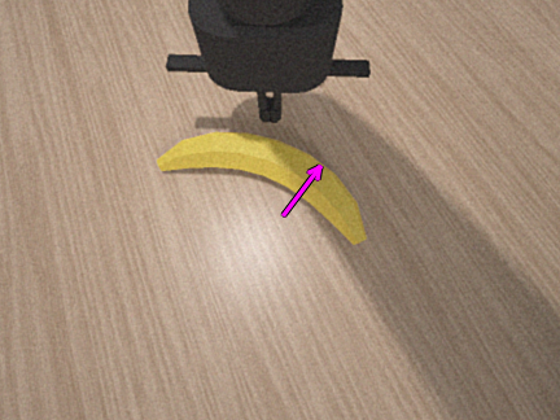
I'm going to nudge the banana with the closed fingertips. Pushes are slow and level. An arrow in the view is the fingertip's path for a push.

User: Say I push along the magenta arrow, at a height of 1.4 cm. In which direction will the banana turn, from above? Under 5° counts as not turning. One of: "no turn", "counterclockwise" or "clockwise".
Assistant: counterclockwise

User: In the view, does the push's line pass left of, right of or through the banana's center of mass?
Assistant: Right of it

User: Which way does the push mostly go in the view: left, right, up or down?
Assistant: up

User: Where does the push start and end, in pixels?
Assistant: From (283, 214) to (319, 167)
